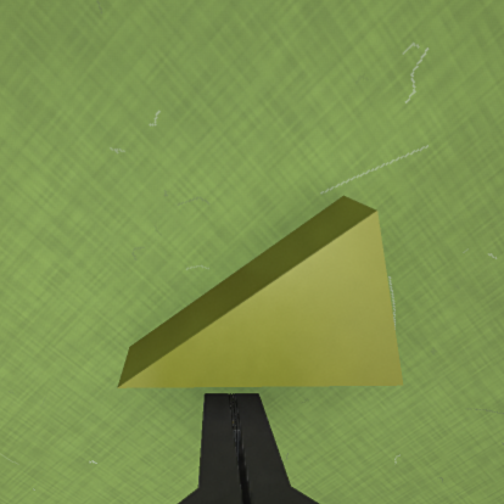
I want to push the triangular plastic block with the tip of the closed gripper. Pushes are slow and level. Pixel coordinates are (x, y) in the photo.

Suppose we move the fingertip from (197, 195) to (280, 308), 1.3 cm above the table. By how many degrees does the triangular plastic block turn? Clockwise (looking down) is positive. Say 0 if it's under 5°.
0
